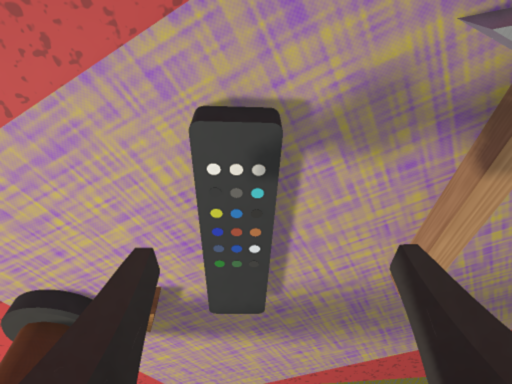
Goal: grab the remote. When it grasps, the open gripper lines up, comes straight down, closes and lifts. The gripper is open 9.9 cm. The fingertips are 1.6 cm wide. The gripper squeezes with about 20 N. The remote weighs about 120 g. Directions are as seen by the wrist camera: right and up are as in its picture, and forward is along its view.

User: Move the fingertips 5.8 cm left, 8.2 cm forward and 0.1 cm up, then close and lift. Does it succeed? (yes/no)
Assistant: no

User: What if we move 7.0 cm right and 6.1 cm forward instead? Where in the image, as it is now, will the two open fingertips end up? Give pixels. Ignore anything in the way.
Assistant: (303, 236) and (461, 234)

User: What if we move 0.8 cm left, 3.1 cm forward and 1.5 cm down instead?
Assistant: (161, 274) and (351, 271)

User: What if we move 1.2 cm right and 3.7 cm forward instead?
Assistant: (201, 243) and (384, 241)

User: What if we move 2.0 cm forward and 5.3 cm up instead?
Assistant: (170, 139) and (374, 137)
